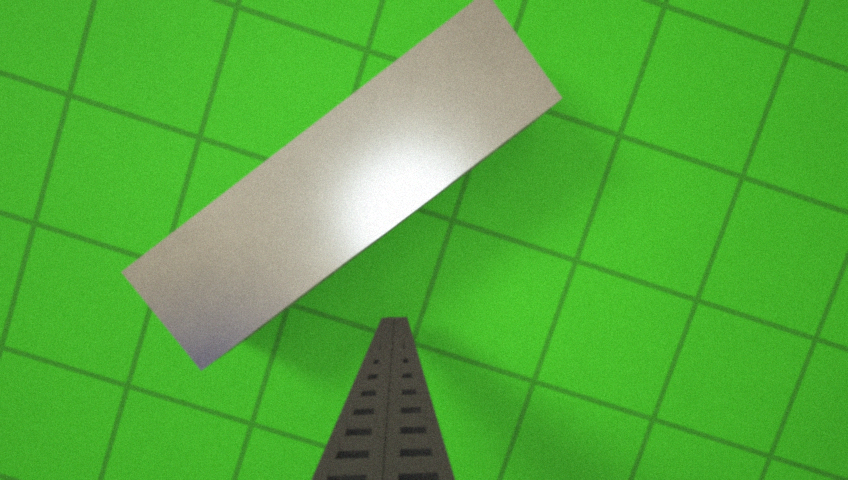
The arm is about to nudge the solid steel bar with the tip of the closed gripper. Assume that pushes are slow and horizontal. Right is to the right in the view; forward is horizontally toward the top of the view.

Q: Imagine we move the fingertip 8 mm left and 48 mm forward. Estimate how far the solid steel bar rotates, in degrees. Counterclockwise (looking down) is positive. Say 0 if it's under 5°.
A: 9

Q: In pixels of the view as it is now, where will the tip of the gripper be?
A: [372, 184]

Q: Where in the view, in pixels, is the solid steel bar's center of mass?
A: [348, 189]

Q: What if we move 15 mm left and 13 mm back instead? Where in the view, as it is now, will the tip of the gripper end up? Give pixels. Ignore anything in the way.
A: [351, 359]
